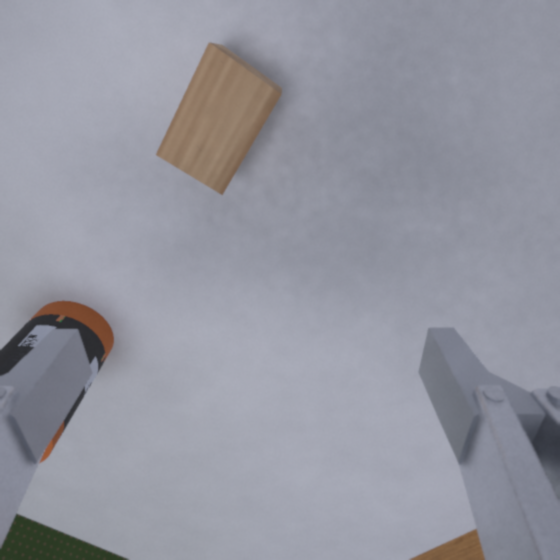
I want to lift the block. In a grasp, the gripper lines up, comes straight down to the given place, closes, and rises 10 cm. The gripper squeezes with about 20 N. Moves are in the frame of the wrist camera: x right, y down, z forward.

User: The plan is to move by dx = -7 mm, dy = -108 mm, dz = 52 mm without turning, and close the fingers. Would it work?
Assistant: Yes

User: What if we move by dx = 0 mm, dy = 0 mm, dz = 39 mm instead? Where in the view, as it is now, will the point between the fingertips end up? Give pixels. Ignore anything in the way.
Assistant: (259, 334)

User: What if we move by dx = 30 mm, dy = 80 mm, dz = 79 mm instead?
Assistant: (320, 477)
